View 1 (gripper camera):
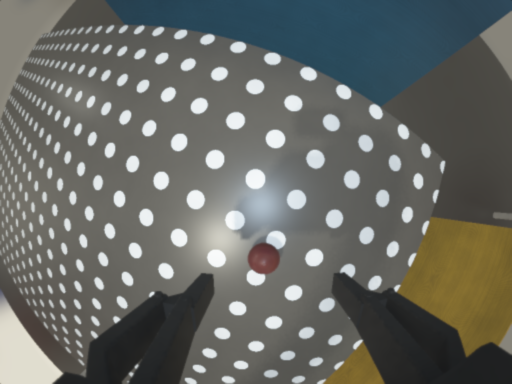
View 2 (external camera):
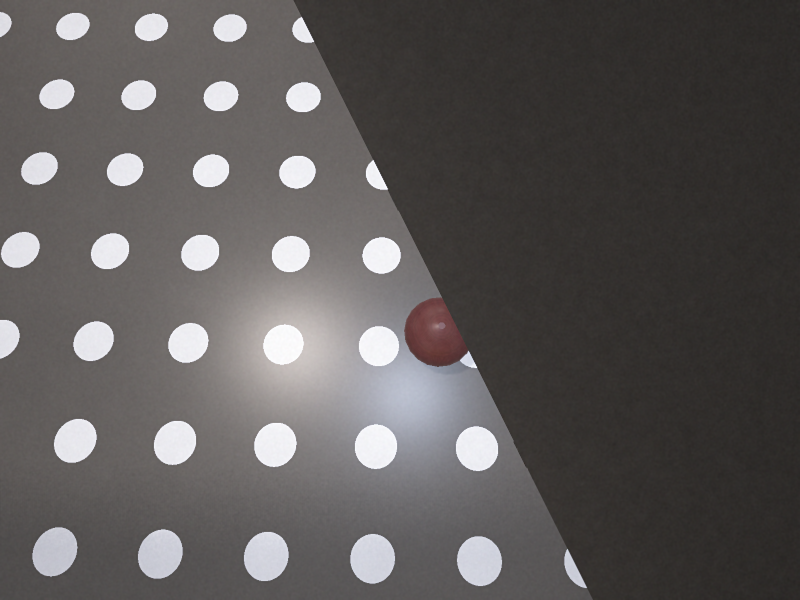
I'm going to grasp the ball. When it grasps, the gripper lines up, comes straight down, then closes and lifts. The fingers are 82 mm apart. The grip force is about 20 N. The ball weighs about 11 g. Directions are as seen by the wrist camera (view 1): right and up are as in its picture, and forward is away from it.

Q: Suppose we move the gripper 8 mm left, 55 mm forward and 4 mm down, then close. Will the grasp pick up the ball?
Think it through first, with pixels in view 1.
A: Open fingertips: (217, 262) and (303, 263)
Their height above the table: 30 mm
Way in: clear.
The fingers overlap it by 2 mm from their tips.
They meet a corner or a slope.
That's too steep for friction to hold.
Answer: No
